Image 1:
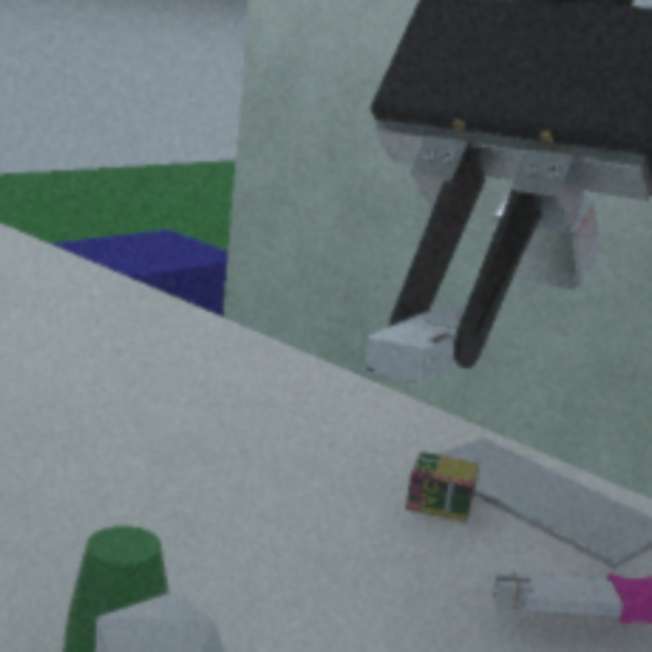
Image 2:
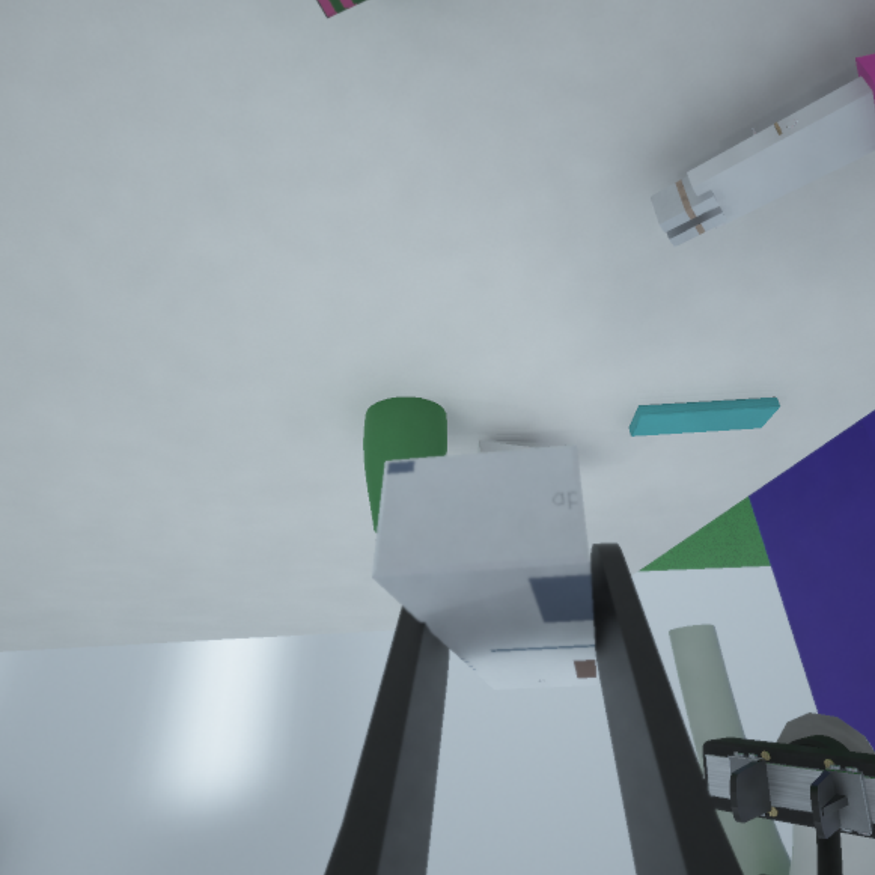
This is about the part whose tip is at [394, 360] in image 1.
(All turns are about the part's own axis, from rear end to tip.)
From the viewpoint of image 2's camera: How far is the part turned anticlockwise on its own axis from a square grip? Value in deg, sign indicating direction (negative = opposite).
0
